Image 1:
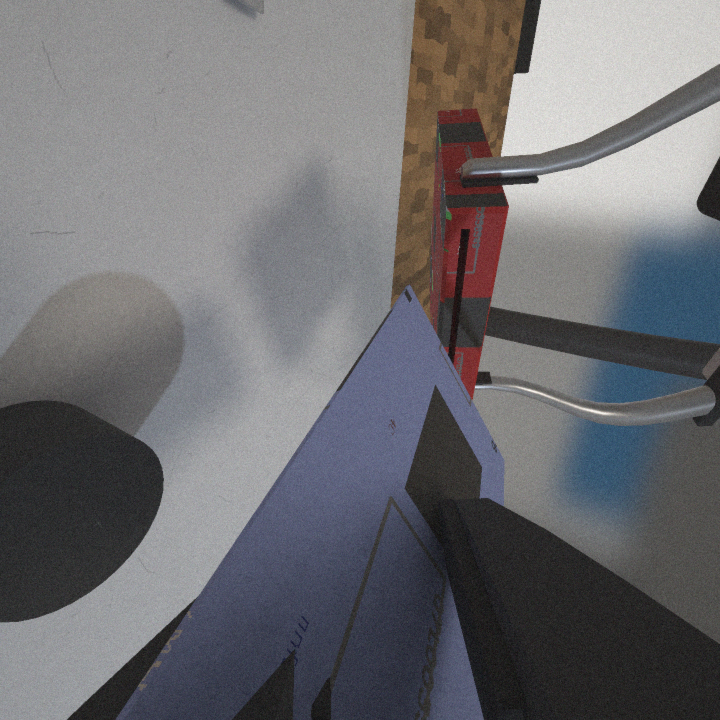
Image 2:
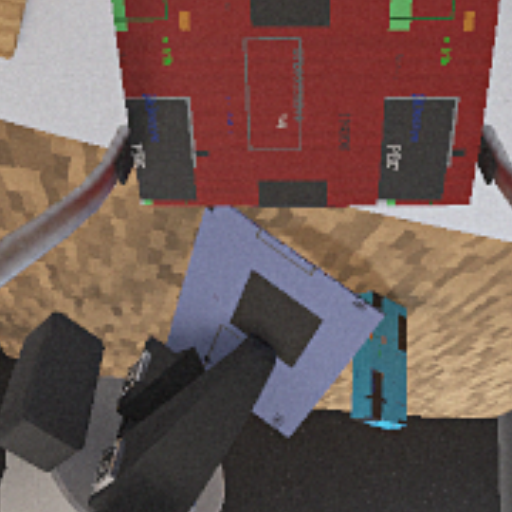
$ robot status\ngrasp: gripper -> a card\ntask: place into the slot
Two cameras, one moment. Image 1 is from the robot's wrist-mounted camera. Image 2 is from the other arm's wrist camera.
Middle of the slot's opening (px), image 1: (455, 319)
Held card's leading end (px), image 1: (459, 379)
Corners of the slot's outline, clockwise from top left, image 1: (461, 230), (469, 230), (451, 382), (445, 382)
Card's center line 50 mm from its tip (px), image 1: (423, 554)
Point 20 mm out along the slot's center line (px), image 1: (460, 372)
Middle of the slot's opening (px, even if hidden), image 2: (287, 185)
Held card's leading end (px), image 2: (295, 252)
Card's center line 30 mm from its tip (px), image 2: (265, 312)
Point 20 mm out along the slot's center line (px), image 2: (288, 251)
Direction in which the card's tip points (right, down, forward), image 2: [0.29, -0.72, -0.63]
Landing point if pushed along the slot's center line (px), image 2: (294, 185)
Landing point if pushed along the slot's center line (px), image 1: (454, 324)
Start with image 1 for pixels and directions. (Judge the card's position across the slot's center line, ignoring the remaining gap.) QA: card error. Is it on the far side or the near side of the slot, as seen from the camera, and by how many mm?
Far side, 1.7 mm
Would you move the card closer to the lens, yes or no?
Yes
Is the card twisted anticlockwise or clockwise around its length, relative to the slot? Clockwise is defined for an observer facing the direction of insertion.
Anticlockwise
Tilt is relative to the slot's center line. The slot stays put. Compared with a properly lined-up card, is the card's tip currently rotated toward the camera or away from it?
The tip is rotated 19° away from the camera.
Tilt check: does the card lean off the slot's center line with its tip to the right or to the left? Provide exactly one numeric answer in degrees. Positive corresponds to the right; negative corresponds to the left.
8
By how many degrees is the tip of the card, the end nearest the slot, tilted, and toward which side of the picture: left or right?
8° to the right
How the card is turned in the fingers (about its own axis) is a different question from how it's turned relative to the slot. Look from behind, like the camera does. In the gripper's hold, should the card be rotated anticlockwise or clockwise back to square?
It should be rotated clockwise by 26 degrees.
